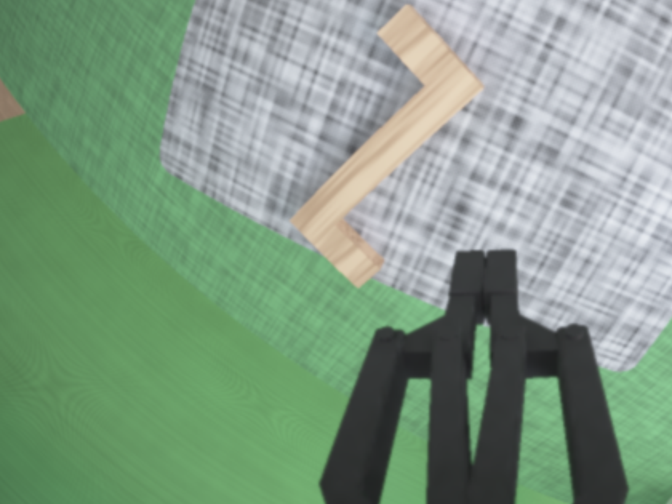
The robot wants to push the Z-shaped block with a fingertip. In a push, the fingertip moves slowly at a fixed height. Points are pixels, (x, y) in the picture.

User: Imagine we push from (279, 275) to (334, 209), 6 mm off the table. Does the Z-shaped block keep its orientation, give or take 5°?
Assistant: Yes.
